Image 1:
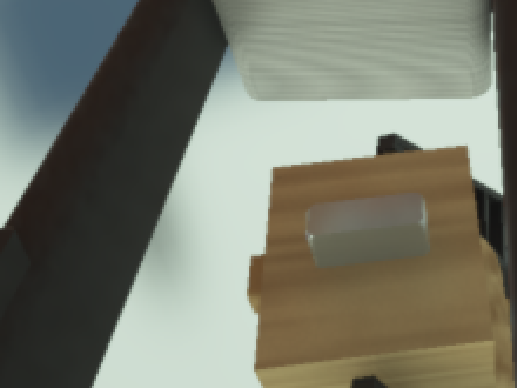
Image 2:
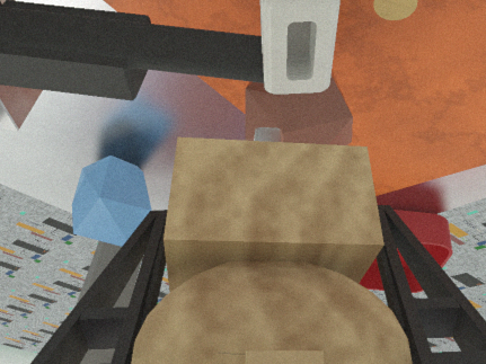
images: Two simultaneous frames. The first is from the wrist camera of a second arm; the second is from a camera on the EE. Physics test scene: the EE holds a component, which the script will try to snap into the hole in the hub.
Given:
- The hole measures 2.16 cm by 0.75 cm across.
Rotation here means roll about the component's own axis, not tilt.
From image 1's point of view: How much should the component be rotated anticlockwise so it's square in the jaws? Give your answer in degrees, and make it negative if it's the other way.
-7
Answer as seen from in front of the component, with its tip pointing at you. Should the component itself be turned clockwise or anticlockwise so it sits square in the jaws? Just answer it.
Clockwise
